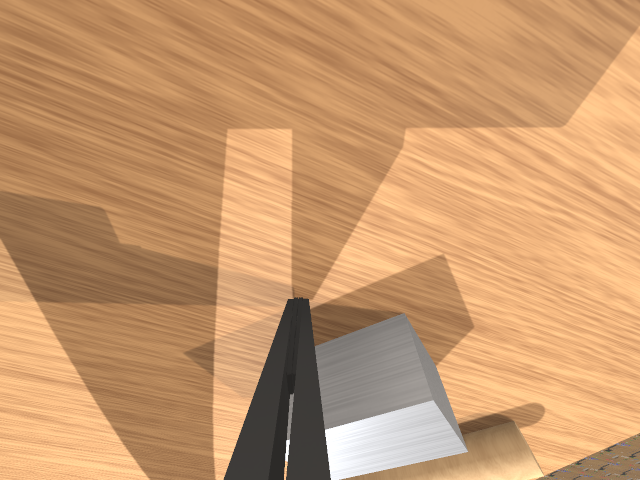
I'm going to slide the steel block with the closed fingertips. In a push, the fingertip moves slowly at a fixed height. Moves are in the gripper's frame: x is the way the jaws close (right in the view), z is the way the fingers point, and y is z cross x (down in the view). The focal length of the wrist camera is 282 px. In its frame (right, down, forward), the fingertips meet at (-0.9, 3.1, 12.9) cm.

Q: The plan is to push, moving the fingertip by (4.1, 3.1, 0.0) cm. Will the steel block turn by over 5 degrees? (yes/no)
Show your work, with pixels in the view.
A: The push goes from (299, 307) to (381, 349).
In the view, it goes mostly right.
The center of mass is at (361, 401). Projected to the push's height, it's at (357, 372).
The push's line passes above the center of mass.
Pushing right, above the center of mass, turns it clockwise.
Answer: yes
